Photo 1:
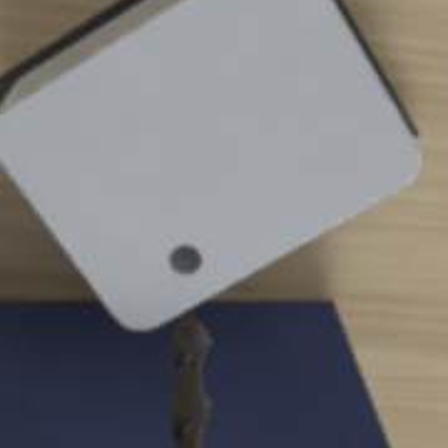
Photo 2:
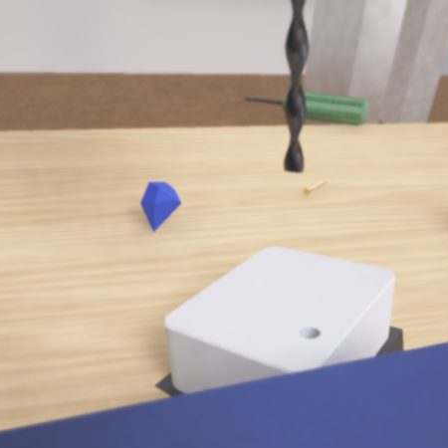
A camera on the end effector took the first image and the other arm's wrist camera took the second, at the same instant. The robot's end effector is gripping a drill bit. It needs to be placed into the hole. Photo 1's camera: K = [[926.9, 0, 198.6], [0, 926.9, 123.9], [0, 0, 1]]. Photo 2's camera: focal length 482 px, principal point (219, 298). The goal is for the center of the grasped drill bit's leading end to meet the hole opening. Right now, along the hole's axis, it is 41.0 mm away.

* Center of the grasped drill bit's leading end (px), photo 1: (192, 325)
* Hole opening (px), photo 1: (185, 260)
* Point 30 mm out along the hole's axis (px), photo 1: (185, 348)
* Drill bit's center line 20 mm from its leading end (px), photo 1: (190, 427)
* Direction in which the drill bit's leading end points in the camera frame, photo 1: [0.00, -0.38, 0.92]
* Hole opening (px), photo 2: (309, 332)
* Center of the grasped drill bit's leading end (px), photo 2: (293, 171)
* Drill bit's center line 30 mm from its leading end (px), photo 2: (297, 31)
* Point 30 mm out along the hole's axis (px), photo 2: (311, 226)
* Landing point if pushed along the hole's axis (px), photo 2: (293, 313)
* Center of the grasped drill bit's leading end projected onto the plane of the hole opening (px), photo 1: (190, 208)

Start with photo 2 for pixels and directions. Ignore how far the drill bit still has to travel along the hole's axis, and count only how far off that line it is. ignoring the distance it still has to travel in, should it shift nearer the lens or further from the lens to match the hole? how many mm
nearer the lens, 9 mm

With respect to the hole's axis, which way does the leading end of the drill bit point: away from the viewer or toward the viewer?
Away

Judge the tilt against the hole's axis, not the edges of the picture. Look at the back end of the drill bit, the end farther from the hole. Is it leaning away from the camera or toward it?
Toward it

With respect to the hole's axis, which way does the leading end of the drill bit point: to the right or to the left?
Left

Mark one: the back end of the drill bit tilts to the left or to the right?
right
